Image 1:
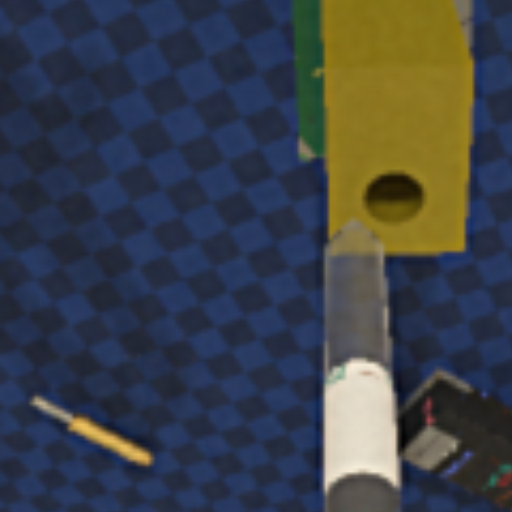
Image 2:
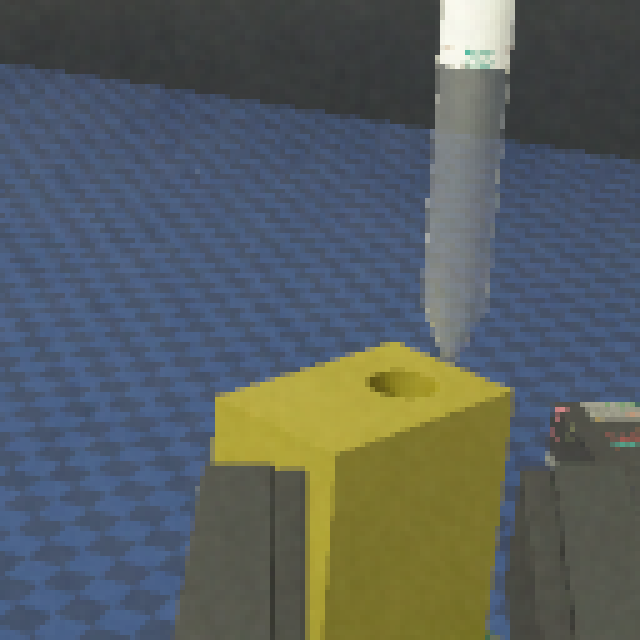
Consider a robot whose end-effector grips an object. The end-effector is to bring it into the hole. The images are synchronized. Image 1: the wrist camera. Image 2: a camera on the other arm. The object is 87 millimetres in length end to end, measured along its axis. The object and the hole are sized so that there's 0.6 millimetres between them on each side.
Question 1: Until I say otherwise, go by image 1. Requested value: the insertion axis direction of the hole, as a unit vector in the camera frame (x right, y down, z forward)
[0.01, -0.71, 0.70]
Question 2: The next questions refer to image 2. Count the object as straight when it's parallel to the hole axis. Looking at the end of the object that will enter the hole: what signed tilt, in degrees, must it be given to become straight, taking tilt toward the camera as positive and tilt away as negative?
2°
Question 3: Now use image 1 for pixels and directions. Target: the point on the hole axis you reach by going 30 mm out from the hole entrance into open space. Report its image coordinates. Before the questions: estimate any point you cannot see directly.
[406, 303]
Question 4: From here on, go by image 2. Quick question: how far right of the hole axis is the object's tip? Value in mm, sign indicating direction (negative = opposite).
6
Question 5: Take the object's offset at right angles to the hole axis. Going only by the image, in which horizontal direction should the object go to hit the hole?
Leftward
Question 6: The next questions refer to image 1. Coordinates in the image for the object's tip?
[353, 225]
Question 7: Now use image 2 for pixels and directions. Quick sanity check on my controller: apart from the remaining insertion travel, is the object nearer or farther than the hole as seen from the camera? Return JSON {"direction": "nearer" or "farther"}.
{"direction": "nearer"}
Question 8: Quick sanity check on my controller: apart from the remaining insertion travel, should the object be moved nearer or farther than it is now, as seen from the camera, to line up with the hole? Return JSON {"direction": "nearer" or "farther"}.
{"direction": "farther"}
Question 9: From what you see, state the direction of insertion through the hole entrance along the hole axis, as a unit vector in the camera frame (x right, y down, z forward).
[-0.06, 0.93, 0.37]
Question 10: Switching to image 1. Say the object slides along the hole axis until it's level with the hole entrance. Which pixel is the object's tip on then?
[352, 205]
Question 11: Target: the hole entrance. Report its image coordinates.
[394, 198]
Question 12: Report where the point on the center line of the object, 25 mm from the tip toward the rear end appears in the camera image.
[356, 311]
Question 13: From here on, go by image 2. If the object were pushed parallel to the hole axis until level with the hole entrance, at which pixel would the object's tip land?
[446, 397]
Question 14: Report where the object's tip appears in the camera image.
[450, 356]
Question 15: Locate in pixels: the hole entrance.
[403, 384]
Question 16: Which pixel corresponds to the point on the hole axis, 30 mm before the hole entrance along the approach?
[420, 187]
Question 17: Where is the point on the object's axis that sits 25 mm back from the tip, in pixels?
[463, 190]
